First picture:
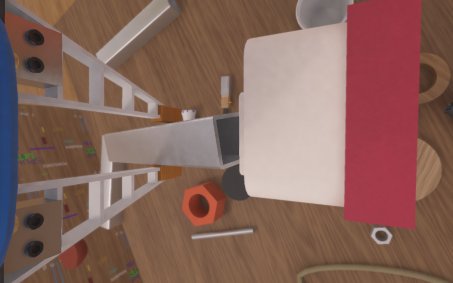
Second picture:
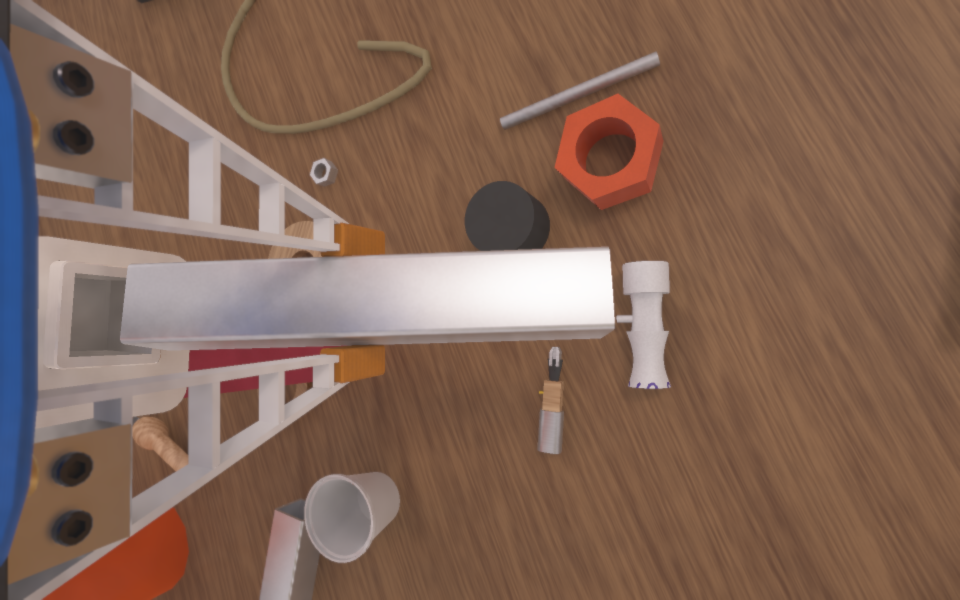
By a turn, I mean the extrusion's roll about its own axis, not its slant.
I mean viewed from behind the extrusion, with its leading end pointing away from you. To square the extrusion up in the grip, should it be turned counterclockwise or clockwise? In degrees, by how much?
counterclockwise, 10°
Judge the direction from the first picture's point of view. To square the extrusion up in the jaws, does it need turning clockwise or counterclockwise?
clockwise
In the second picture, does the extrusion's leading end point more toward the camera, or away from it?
away
